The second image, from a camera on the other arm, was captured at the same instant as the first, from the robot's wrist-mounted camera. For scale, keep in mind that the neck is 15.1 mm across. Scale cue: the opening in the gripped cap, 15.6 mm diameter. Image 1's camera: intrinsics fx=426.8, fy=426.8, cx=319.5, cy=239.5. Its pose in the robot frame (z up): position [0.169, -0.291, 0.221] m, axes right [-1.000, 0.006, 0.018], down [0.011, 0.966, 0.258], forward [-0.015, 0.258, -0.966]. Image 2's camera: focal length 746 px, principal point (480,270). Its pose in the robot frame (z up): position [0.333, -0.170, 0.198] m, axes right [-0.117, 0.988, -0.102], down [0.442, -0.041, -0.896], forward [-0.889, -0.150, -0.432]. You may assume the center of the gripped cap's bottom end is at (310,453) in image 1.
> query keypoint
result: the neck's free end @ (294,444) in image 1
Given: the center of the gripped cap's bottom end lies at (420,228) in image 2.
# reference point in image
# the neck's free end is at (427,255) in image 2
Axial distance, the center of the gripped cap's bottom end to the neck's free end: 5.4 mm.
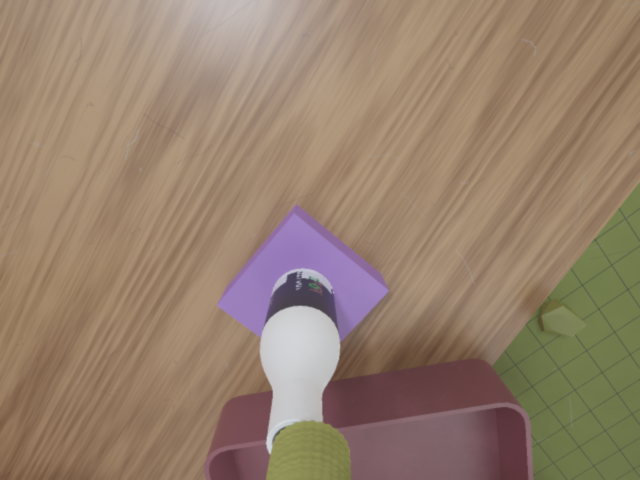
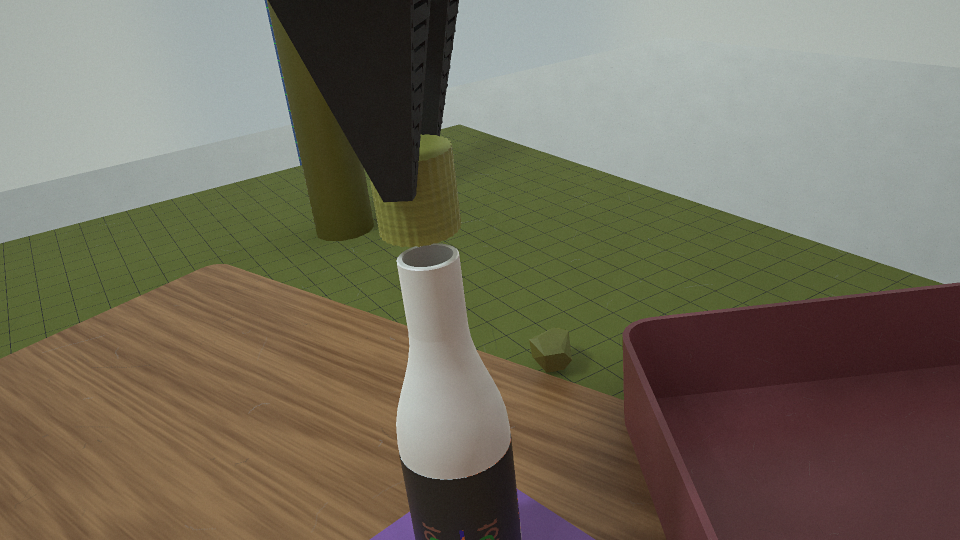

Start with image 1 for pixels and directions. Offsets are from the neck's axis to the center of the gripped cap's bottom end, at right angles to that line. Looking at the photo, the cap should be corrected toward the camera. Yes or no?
No
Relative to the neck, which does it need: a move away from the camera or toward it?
away
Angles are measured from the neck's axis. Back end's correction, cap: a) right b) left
a
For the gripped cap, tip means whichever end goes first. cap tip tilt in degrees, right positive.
3
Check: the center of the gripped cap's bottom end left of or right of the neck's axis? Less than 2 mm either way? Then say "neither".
right
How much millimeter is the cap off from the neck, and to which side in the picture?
4.1 mm to the right
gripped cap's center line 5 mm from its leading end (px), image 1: (309,468)
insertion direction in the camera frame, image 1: [-0.02, -0.26, 0.97]
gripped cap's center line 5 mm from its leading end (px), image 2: (417,209)
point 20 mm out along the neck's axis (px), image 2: (416,176)
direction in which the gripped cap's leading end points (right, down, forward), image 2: [0.10, 0.88, 0.47]
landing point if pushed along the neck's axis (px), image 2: (423,248)
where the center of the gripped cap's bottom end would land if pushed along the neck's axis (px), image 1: (310,438)
